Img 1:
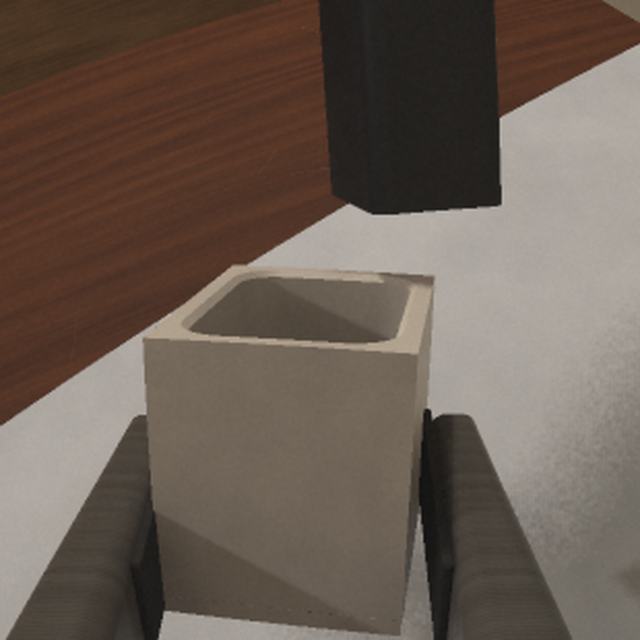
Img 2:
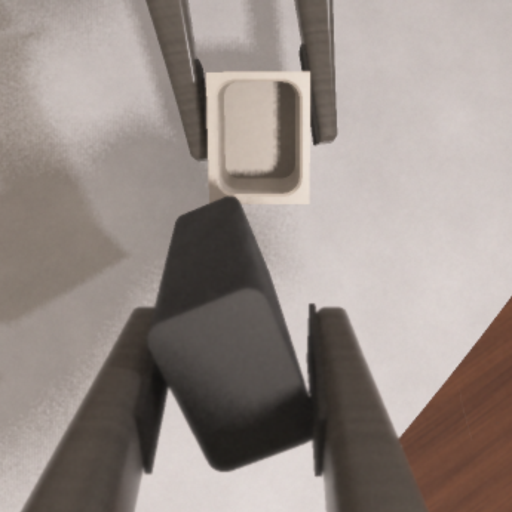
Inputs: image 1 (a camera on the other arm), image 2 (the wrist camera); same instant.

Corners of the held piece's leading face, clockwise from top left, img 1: (327, 193), (440, 183), (508, 205), (374, 216)
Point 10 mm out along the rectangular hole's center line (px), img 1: (310, 231)
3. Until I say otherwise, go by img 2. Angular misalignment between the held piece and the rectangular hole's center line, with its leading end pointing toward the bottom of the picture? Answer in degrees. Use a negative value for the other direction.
1.0
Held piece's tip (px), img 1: (411, 198)
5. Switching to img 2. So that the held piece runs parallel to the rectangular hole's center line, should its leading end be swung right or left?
Right
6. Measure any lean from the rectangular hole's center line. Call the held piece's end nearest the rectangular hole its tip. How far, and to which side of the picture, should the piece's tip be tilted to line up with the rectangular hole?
5.0° to the right
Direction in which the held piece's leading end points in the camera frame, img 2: [-0.04, -0.37, 0.93]
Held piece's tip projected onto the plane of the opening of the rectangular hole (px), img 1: (408, 257)
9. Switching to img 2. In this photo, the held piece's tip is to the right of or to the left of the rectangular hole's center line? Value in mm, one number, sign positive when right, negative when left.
-11.0
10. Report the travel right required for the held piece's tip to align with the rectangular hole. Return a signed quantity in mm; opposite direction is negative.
11.0
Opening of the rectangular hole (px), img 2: (258, 138)
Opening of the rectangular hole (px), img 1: (308, 301)
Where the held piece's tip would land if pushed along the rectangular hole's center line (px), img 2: (225, 243)
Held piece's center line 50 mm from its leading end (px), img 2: (227, 298)
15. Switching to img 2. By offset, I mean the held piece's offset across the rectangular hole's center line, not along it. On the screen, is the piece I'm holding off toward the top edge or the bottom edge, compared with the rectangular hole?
bottom
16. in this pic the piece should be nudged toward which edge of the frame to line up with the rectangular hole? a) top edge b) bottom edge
a
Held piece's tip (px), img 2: (223, 251)
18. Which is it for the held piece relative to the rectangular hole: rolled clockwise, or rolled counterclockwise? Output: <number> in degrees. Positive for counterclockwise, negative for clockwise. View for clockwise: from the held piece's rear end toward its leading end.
21.4
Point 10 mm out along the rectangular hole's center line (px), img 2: (258, 141)
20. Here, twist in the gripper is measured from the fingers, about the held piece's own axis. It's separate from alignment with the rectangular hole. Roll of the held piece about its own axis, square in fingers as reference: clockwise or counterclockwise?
Counterclockwise
